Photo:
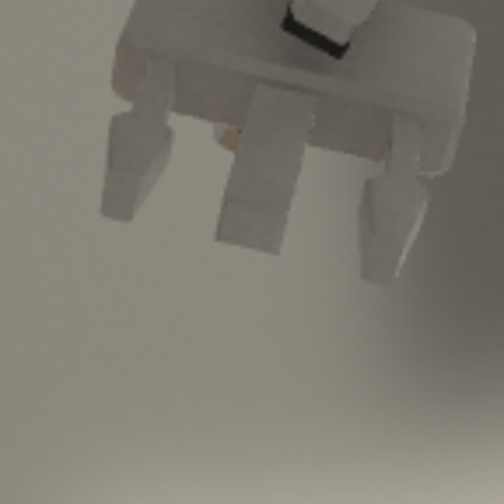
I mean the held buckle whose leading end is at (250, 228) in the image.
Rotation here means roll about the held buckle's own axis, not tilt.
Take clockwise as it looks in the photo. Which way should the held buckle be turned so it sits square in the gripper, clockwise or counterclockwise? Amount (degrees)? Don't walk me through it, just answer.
Clockwise, 16°

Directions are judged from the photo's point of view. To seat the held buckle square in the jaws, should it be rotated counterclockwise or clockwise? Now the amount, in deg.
Clockwise, 16°
